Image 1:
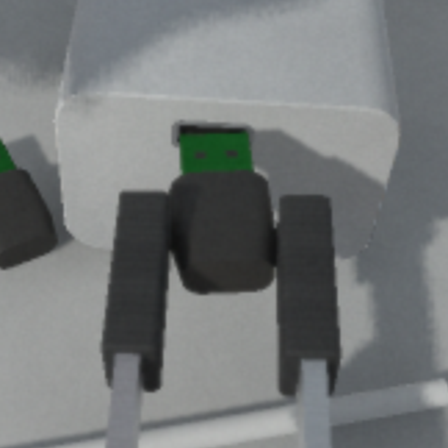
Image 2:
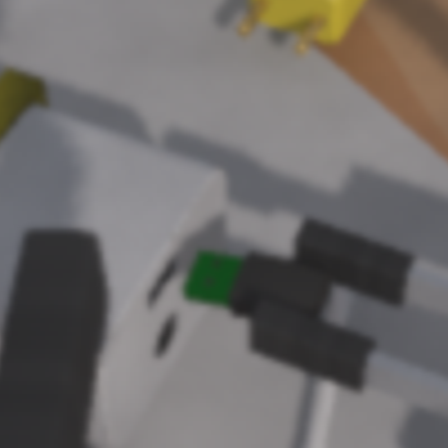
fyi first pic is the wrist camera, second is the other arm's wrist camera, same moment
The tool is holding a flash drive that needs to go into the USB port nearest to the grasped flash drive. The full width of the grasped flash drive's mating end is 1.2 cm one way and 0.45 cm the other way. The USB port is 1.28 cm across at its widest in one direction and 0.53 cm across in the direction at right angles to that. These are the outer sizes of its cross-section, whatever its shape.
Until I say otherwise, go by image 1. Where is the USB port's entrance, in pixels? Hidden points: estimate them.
(212, 136)
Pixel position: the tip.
(213, 143)
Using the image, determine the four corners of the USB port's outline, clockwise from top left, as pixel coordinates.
(178, 124), (247, 128), (245, 148), (177, 144)
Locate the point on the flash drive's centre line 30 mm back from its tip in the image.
(227, 269)
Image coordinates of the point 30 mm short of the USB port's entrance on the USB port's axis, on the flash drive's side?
(206, 271)
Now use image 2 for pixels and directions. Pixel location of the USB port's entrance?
(162, 281)
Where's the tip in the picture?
(191, 274)
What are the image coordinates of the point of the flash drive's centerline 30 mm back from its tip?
(315, 296)
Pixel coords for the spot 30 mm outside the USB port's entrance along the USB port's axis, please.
(278, 324)
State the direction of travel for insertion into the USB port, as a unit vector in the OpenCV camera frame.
[-0.92, -0.31, 0.24]
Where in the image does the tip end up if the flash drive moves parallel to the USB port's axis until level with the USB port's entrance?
(160, 263)
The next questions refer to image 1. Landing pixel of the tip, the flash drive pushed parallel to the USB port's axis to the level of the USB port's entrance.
(214, 110)
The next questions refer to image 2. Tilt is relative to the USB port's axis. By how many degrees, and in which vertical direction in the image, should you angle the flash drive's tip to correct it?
9° up
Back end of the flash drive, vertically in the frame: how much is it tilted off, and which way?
9°, up
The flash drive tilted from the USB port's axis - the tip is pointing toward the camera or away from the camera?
away
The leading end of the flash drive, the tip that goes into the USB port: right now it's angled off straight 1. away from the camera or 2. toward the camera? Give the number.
1
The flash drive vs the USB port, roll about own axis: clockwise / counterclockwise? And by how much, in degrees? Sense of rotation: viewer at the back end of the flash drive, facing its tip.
counterclockwise, 3°
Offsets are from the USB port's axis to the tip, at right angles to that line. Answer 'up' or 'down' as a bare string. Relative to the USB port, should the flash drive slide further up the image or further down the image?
down
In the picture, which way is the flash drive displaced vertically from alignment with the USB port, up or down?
Up
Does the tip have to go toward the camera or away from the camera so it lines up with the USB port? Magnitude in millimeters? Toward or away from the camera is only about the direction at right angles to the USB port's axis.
away, 5.6 mm
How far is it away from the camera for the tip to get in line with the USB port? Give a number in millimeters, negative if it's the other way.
5.6
